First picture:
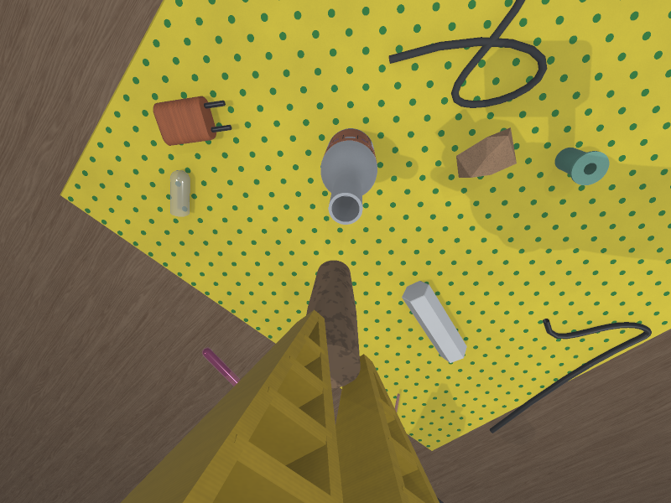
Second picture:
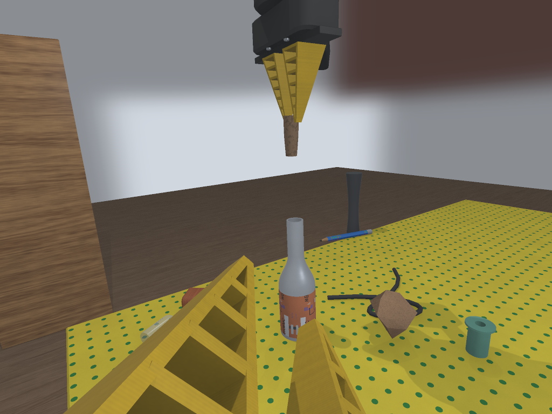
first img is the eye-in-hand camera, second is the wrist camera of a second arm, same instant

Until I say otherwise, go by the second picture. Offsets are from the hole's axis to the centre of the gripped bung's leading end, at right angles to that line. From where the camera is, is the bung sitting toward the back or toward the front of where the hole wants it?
back

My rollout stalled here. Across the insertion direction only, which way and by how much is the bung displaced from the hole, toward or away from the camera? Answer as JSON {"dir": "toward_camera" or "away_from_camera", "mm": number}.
{"dir": "away_from_camera", "mm": 2.9}

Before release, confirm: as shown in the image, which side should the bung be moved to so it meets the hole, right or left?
Right

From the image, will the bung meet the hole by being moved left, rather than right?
No

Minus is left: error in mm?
-1.4 mm

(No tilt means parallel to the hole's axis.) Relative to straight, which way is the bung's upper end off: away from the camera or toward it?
Its upper end is off toward the camera.
